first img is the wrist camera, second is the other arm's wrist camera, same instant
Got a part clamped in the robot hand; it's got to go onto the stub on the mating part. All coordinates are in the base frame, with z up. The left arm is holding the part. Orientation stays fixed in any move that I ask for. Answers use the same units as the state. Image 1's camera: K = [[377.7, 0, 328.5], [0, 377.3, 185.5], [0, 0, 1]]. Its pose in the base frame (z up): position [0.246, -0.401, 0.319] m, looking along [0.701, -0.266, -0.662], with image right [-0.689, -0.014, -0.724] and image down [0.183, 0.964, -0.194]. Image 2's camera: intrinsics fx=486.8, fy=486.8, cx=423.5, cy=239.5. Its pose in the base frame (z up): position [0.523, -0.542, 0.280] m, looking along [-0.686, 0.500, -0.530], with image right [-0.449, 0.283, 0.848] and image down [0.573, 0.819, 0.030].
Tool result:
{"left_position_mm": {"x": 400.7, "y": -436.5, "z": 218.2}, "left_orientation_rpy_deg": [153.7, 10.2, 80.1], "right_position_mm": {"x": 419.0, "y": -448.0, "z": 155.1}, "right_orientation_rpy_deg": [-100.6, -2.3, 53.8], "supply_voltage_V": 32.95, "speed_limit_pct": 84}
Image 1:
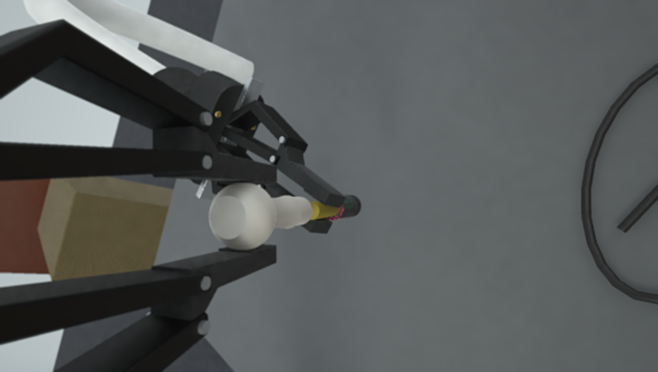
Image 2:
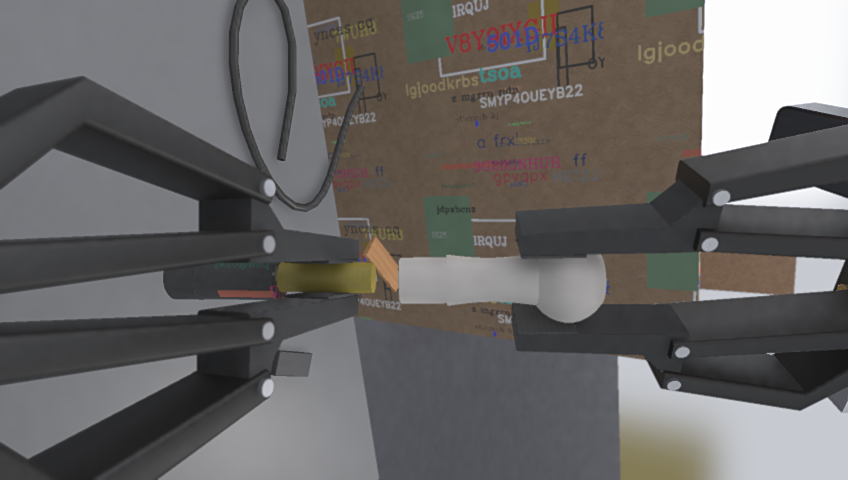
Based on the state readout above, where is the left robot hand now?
{"x": 400.7, "y": -436.5, "z": 218.2}
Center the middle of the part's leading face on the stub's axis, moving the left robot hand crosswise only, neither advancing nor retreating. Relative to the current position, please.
{"x": -2.1, "y": 0.7, "z": -1.1}
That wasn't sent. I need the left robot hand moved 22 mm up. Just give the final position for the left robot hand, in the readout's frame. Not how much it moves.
{"x": 400.7, "y": -436.5, "z": 240.2}
